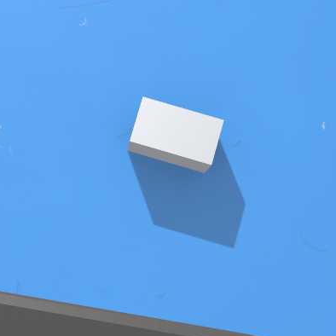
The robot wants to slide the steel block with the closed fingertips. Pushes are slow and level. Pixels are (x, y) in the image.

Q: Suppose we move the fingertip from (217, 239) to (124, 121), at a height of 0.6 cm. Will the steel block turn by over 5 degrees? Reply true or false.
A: true
